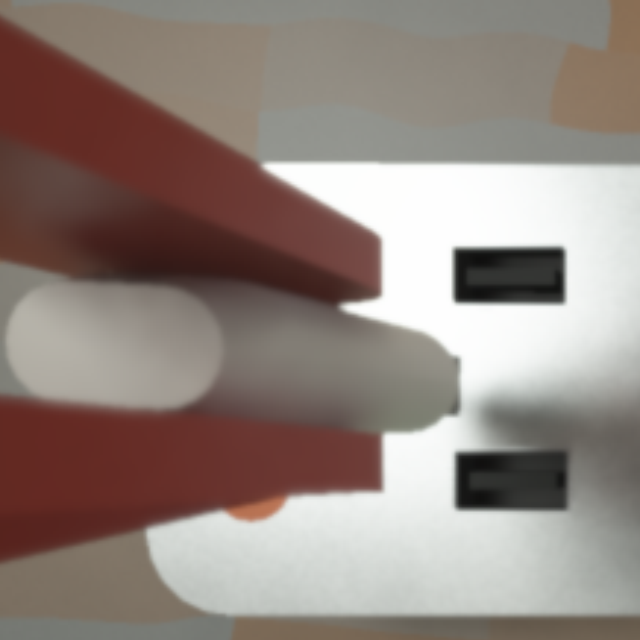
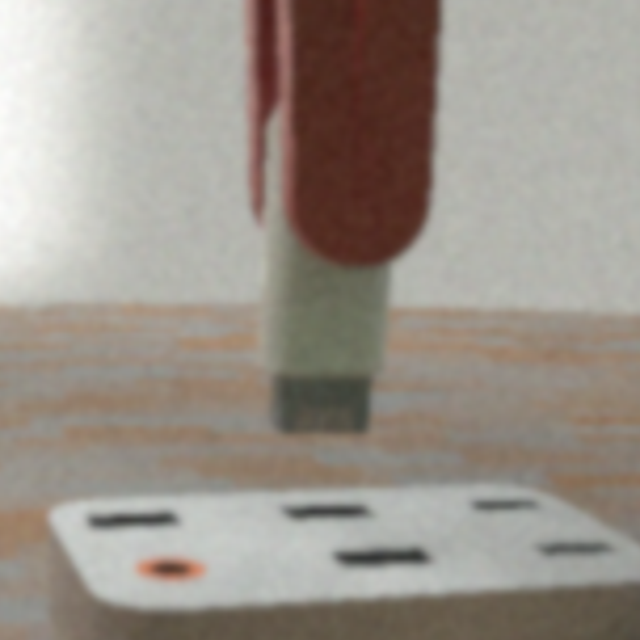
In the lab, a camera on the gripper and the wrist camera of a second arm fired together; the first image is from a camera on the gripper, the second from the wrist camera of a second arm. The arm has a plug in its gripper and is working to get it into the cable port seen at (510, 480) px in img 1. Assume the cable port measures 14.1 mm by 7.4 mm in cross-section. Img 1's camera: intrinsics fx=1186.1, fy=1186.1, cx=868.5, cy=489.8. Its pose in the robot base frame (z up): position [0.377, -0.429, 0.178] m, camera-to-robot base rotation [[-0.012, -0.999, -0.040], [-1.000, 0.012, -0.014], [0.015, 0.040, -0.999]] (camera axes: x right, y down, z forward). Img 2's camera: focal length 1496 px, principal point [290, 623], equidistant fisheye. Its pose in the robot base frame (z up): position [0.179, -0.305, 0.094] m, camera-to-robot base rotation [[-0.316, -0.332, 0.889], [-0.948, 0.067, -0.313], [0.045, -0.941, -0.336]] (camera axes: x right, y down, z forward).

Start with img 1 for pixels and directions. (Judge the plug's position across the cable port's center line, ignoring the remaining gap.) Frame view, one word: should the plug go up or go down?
down

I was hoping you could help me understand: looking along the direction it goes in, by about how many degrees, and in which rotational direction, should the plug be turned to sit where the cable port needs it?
2.9° counterclockwise

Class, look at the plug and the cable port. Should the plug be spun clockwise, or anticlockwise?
anticlockwise

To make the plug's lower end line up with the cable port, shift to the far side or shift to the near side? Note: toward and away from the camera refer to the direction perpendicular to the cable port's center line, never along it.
Near side
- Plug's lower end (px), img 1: [399, 383]
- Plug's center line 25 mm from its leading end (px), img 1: [291, 368]
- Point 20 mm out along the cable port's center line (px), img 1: [457, 486]
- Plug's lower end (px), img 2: [319, 429]
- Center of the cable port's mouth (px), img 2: [383, 557]
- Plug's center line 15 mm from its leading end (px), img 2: [324, 329]
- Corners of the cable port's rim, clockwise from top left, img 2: [330, 552], [418, 548], [437, 562], [347, 567]
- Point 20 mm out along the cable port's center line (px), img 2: [392, 424]
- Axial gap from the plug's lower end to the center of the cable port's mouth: 17.0 mm
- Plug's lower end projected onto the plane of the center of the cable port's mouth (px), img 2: [313, 538]
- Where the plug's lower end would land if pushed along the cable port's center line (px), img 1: [452, 389]

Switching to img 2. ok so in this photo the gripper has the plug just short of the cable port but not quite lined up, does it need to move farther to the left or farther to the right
farther to the right

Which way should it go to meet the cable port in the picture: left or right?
Right
